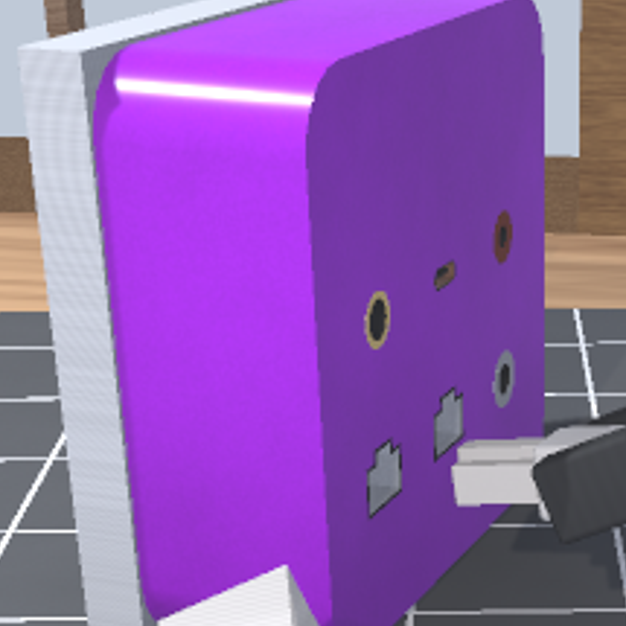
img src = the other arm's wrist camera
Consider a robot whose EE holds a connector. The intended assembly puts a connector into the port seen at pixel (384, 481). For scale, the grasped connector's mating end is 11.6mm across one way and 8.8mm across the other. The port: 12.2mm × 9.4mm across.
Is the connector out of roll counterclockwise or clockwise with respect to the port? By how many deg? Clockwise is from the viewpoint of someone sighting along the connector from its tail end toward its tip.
Clockwise, 4°
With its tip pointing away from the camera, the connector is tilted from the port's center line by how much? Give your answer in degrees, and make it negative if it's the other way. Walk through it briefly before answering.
If it were straight, the connector would be seen about 69° from end-on
It's seen about 67° from end-on
Its tail end leans 69 - 67 = 2° closer to the camera, so its tip points farther from the camera
So: 2
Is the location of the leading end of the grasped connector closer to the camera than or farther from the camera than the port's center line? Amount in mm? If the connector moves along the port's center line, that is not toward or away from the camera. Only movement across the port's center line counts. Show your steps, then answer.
Tip at (466, 476), port at (384, 481)
Gap along the axis ≈ 9.5 mm
Pushed straight in, it lands at (413, 469)
Its miss has a component of 27.4 px farther from the camera
Scale that way ≈ 2.32 px/mm
Offset = 27.4 / 2.32 = 11.8 mm
So: Farther, 11.8 mm
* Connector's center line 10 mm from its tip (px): (521, 474)
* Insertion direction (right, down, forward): [-0.95, -0.15, 0.27]
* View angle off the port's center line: 67°
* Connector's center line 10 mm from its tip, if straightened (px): (522, 483)
